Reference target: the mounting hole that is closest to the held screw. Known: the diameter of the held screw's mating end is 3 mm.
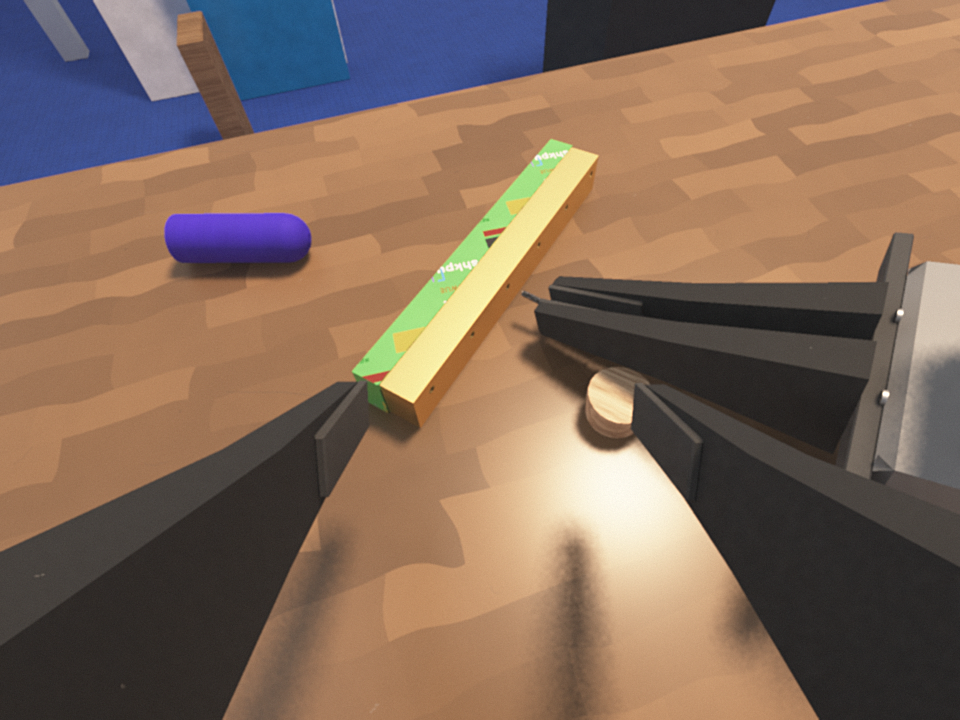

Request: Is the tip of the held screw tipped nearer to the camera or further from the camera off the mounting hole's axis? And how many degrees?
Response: Unclear from this view: somewhere between 29° nearer and 9° further. I'd look again from closer, or from another side.
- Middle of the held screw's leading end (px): [522, 293]
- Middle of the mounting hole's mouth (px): [507, 286]
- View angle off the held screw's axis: 74°
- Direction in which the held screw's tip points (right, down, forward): [-0.84, -0.46, 0.30]
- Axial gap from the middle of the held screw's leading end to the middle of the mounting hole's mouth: 7.9 mm
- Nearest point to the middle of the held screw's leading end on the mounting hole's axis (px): [523, 293]
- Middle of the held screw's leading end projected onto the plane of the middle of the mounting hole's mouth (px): [507, 286]
